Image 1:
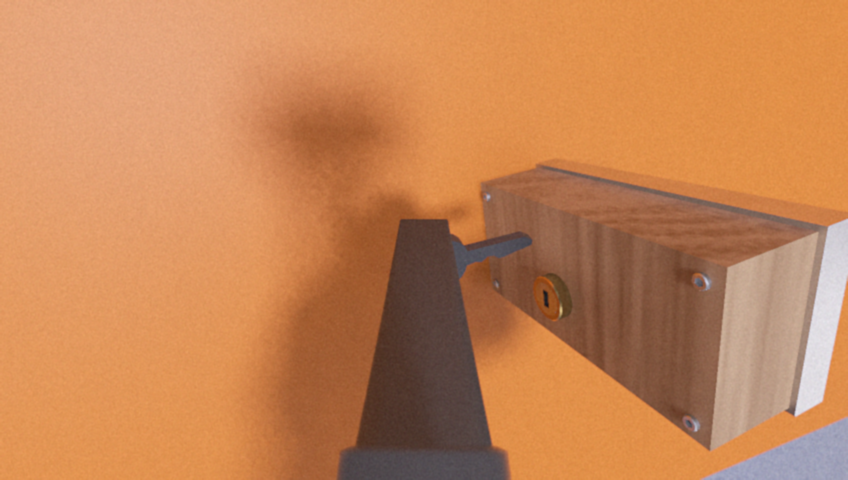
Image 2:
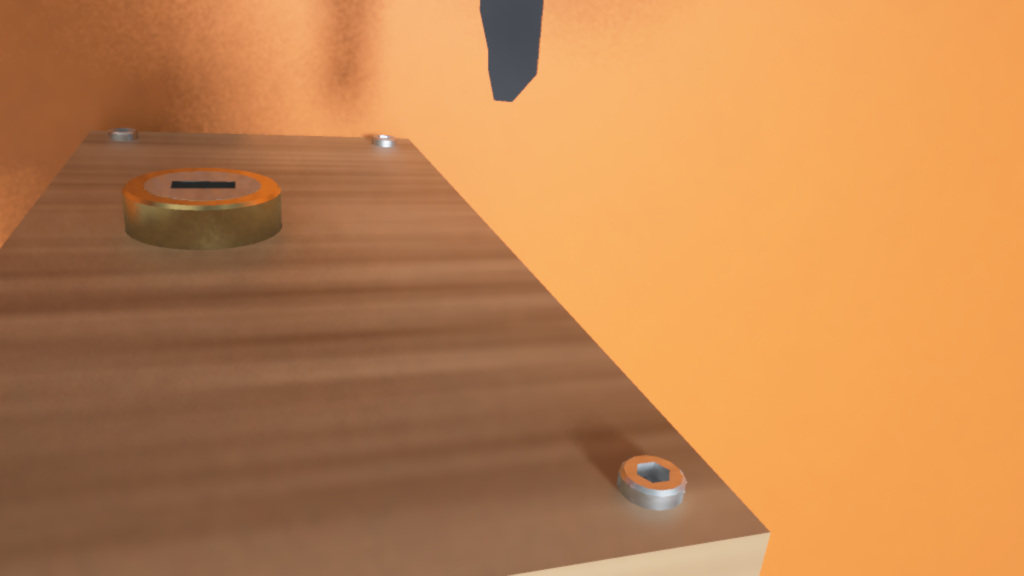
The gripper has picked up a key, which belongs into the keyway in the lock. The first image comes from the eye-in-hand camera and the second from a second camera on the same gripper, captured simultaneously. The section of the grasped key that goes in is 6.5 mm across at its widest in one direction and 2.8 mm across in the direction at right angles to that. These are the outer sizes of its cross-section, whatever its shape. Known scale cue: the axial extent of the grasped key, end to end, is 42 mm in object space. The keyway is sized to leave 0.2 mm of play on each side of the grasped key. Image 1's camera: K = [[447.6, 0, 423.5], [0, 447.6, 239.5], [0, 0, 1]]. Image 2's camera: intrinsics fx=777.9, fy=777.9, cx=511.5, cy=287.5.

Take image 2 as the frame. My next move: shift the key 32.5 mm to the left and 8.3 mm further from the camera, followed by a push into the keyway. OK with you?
No. Swing the key's back end 4° nearer to the camera, pivoting on its tip. Roll it 23° anticlockwise, as seen from its back end. Then make that move, and guide it straight in.

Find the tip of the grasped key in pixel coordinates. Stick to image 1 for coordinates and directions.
(529, 239)

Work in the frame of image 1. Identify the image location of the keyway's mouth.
(546, 298)

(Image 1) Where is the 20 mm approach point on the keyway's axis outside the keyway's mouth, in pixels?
(498, 316)

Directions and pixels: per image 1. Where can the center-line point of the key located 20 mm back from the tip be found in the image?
(470, 254)

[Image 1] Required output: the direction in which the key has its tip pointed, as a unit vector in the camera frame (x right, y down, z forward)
[0.94, -0.23, 0.24]

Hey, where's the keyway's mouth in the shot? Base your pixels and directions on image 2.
(203, 185)

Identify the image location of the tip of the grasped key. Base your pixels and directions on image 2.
(504, 100)

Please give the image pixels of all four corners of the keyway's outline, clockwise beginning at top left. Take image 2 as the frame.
(172, 181), (235, 181), (235, 189), (170, 188)

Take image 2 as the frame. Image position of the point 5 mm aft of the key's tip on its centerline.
(507, 52)

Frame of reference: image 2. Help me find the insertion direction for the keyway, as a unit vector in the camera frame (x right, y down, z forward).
[-0.09, 0.92, 0.37]

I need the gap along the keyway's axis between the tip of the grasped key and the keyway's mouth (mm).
13.0 mm

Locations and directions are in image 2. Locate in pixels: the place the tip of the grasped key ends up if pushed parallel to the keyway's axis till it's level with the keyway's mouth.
(493, 216)

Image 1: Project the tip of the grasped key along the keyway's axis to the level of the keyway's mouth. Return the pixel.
(564, 228)
